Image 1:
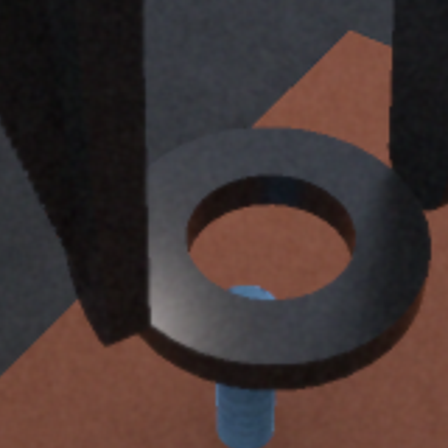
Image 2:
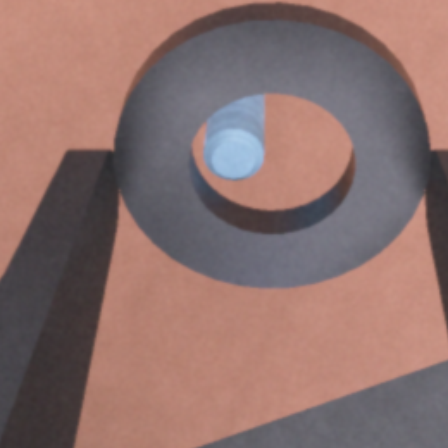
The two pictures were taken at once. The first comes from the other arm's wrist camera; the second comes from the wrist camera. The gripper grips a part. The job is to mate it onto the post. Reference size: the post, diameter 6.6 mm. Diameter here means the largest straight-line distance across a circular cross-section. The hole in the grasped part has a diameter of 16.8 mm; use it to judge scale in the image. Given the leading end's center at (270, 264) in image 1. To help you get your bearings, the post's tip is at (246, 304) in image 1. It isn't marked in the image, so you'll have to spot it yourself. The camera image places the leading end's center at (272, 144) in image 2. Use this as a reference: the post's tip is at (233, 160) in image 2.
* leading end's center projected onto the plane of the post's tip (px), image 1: (269, 271)
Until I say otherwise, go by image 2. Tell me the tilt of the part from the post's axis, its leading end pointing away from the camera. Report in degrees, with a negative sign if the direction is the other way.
0
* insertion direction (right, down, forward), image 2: [0.00, -0.57, 0.82]
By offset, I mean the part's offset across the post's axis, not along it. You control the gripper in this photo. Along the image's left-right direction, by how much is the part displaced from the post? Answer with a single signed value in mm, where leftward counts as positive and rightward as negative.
-4 mm
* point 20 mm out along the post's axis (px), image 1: (247, 158)
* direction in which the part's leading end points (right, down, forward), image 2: [0.00, -0.57, 0.82]
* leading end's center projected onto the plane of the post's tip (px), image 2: (272, 139)
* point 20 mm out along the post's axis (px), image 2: (225, 280)
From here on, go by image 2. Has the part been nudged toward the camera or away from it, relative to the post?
Toward it
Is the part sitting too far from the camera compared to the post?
No
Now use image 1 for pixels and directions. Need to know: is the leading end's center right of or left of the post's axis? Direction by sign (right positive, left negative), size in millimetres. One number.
2
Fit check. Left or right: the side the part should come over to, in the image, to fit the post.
Left
